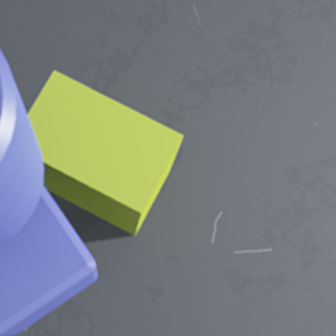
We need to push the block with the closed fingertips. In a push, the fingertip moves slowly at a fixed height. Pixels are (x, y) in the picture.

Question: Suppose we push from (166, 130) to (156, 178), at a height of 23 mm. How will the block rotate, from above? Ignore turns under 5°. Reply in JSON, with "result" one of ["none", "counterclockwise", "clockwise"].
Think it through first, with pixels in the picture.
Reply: In the picture, it goes mostly down.
The center of mass is at (97, 160). Projected to the push's height, it's at (98, 166).
The push's line passes right of the center of mass.
Pushing down, right of the center of mass, turns it clockwise.
Answer: {"result": "clockwise"}
